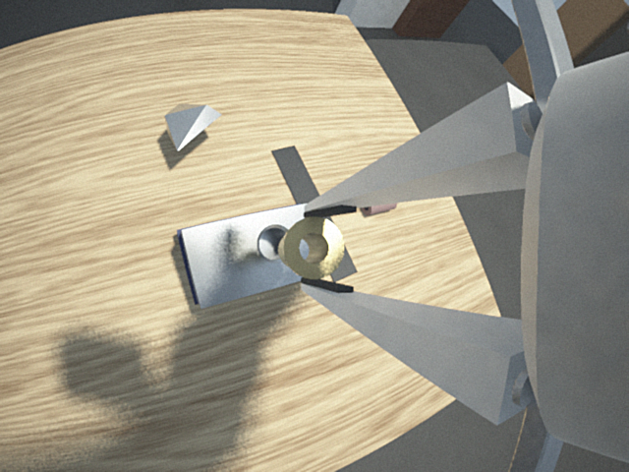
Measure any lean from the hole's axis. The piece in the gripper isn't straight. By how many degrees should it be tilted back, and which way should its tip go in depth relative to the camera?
9°, tip toward the camera

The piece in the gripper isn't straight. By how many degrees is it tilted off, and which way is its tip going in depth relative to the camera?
9°, tip away from the camera

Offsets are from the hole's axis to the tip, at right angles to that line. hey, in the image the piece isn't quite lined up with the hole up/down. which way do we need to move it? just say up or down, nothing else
up

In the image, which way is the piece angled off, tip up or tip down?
Tip down

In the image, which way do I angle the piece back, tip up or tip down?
Tip up
